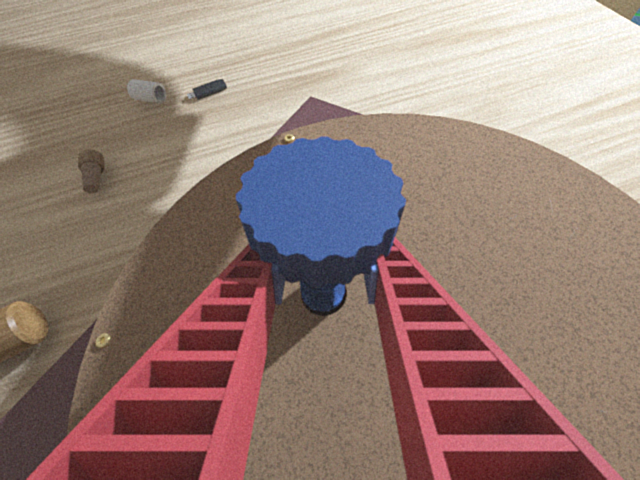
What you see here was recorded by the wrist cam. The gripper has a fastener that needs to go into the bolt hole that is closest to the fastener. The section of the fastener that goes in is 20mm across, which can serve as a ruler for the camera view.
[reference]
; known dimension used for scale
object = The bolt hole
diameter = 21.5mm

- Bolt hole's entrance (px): x=323, y=292
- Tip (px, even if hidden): x=322, y=291
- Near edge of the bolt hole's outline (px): x=328, y=315
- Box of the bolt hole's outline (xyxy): [300, 271, 346, 315]
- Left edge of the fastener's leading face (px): x=302, y=295
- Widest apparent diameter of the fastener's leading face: 40 px
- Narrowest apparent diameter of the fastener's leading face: 36 px
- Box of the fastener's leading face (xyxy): [302, 274, 342, 310]
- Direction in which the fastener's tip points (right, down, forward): [0.00, 0.59, 0.81]
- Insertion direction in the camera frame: [0.07, 0.51, 0.86]
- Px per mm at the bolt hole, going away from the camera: 2.1
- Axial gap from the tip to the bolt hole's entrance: 2.4 mm
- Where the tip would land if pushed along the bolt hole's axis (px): x=322, y=293

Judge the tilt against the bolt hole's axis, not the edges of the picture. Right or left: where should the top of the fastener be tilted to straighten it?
left

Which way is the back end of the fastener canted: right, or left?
It's canted right.

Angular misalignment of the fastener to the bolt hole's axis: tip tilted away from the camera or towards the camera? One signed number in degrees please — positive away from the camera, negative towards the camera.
-5

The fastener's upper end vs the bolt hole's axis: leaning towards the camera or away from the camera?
Away

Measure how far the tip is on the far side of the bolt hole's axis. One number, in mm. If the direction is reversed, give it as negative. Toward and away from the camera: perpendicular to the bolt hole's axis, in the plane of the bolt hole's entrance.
-0.2

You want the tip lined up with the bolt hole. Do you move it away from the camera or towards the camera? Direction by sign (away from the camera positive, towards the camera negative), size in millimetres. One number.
0.2
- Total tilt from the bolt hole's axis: 7 deg
